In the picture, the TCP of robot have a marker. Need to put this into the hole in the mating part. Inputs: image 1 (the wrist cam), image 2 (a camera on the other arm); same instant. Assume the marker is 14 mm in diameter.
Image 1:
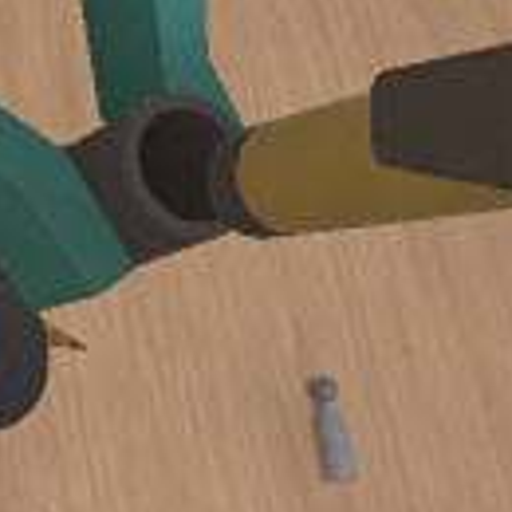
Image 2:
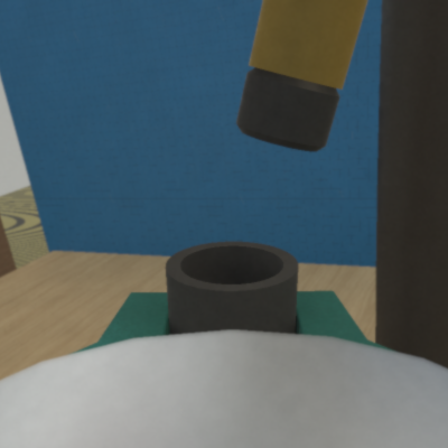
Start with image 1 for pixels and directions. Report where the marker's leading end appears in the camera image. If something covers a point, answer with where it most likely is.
(255, 183)
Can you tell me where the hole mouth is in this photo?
(190, 165)
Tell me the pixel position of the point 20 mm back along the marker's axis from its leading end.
(344, 165)
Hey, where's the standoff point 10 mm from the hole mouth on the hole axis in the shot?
(234, 144)
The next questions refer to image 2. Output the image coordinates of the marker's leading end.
(279, 140)
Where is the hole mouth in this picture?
(231, 263)
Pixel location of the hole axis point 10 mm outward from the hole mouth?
(231, 202)
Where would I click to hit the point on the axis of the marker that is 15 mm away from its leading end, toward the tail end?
(307, 31)
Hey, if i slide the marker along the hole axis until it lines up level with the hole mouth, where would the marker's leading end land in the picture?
(275, 253)
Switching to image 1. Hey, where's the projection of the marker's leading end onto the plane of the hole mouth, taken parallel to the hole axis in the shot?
(172, 217)
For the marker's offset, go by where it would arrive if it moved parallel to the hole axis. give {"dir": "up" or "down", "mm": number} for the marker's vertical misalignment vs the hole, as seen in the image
{"dir": "down", "mm": 5.6}
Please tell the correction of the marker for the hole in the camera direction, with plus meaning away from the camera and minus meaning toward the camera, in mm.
+6.5 mm
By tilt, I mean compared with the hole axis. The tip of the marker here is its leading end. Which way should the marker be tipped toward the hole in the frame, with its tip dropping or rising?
dropping
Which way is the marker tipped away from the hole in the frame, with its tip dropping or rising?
rising
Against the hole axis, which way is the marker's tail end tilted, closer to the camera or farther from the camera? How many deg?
Closer, 13°
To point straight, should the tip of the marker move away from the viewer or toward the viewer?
toward
